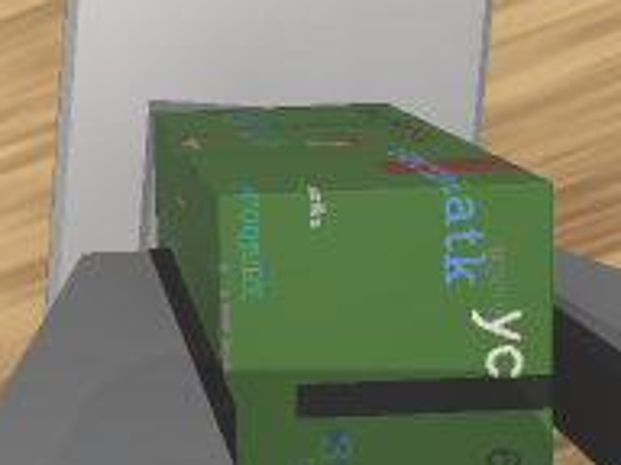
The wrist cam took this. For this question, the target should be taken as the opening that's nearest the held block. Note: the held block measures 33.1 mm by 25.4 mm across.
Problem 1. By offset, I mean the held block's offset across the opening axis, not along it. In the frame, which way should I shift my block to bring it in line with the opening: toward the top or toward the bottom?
bottom
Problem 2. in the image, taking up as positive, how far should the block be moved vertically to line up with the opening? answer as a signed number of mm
-1.7 mm
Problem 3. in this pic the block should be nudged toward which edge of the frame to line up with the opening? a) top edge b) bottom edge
b
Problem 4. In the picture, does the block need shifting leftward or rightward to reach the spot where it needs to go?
It needs shifting leftward.
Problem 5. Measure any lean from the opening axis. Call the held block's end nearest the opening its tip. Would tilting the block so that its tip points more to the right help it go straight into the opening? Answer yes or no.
yes
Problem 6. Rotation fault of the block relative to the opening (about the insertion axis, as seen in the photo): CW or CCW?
CCW
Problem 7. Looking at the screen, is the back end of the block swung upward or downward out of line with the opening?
downward
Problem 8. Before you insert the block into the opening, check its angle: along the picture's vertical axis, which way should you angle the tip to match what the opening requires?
Down
